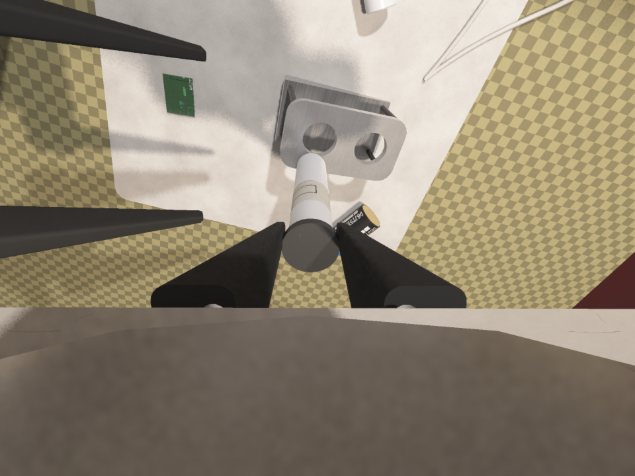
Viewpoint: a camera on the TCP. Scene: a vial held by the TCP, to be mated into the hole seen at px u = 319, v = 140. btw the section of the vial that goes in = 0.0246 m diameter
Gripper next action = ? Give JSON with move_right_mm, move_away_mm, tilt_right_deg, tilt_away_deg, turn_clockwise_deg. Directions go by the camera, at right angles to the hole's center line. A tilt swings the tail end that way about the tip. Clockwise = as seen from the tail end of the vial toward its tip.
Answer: {"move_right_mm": 13.6, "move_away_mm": -18.9, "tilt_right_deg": 4, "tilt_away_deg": 9, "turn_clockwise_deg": 0}

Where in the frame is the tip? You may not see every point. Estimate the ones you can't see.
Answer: [311, 167]

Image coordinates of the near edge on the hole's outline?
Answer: [315, 123]

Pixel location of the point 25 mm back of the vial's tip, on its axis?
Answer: [311, 177]

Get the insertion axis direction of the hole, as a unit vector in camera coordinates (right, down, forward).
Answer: [-0.13, -0.61, 0.78]

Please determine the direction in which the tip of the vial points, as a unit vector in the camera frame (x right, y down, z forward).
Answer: [-0.01, -0.51, 0.86]

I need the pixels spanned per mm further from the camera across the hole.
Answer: 1.2

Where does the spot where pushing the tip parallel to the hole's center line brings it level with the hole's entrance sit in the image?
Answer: [310, 165]
